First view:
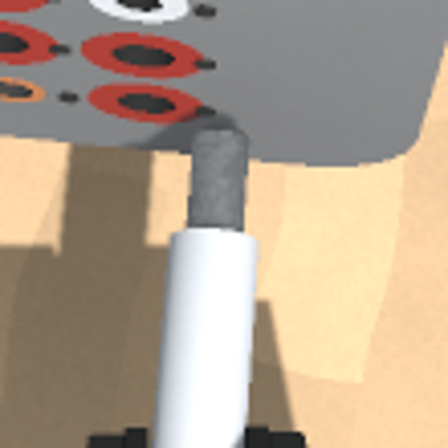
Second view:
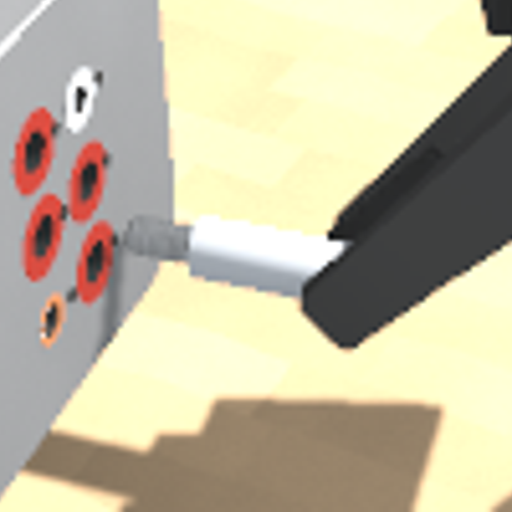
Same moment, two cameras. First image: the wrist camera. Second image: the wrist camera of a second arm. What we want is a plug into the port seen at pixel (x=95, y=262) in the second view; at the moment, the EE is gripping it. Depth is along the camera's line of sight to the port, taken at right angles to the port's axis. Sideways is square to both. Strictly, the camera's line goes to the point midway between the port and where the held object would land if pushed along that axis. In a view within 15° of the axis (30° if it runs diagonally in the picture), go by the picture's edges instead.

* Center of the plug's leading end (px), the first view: (222, 130)
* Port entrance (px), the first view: (146, 103)
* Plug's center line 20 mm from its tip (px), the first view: (206, 334)
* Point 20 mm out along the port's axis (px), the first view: (121, 304)
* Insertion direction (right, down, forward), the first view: [0.09, -0.92, 0.37]
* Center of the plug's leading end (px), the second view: (131, 233)
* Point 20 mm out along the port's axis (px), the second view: (220, 291)
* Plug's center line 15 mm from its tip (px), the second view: (224, 251)
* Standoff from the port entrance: 2 mm
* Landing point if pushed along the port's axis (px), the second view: (118, 230)
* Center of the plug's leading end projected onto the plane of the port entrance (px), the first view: (224, 110)

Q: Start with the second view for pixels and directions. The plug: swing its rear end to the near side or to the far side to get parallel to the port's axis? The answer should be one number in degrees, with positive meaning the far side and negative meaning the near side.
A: -1.5

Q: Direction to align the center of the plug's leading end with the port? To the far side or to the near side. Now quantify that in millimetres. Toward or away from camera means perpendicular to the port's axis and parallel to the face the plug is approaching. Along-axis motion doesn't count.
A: 6 mm to the near side

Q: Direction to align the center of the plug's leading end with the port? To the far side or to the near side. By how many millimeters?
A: 6 mm to the near side
